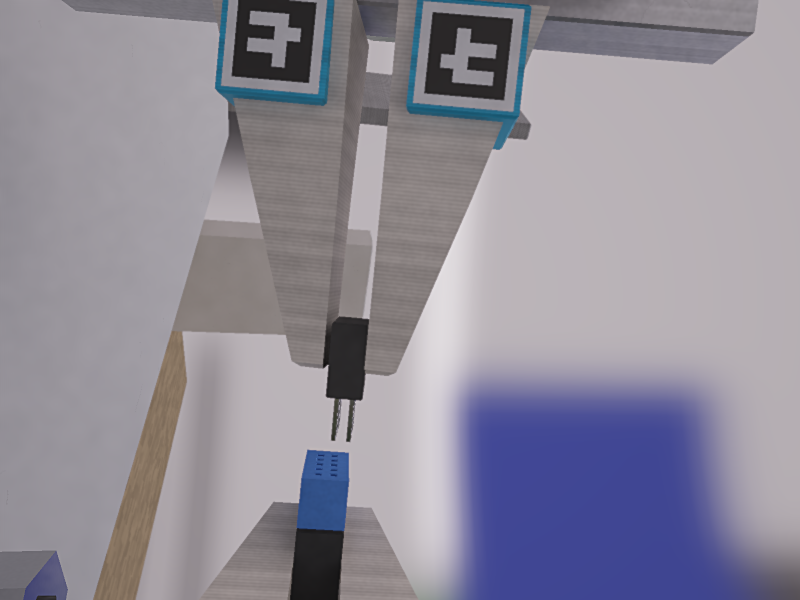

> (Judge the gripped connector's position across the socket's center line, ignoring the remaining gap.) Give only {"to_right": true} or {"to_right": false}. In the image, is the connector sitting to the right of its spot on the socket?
{"to_right": true}

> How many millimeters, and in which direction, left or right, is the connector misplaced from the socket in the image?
2.2 mm, right

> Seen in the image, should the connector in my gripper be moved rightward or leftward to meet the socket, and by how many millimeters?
Leftward, 2.2 mm
